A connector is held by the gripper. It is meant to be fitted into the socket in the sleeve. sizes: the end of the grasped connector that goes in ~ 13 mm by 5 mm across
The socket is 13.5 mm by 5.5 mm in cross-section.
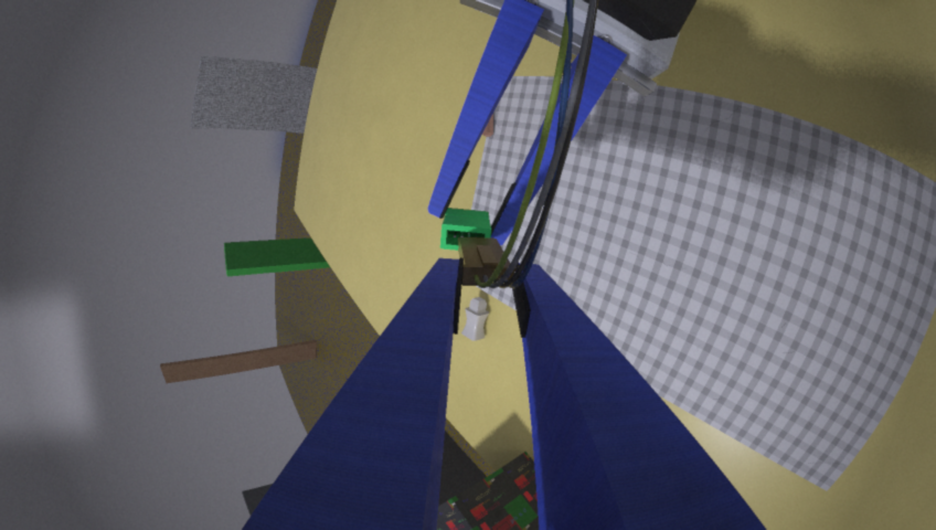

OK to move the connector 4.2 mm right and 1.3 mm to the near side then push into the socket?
Not yet. That move goes the wrong way. Swing the connector's back end 7° left and 3° to the far side, pivoting on its tip. Twist it 2° clockwise, as seen from its back end. Shift the connector 4.2 mm left and 1.3 mm to the near side. Then slide it straight in.
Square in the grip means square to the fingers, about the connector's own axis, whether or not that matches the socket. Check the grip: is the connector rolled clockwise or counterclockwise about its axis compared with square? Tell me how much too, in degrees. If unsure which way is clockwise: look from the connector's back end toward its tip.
0°
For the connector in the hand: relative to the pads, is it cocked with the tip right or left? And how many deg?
Left, 7°
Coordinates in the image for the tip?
(477, 244)
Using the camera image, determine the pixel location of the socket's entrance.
(465, 238)
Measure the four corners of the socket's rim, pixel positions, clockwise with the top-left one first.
(446, 229), (485, 233), (483, 248), (445, 244)
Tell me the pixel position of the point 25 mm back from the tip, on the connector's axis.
(487, 272)
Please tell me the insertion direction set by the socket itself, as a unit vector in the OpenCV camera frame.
[0.02, -0.41, 0.91]
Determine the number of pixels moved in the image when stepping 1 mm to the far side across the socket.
2.7
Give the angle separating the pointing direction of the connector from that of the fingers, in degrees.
8°
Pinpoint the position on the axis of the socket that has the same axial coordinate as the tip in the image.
(465, 240)
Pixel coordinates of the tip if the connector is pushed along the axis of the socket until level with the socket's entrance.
(477, 242)
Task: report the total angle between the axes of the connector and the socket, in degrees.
7°
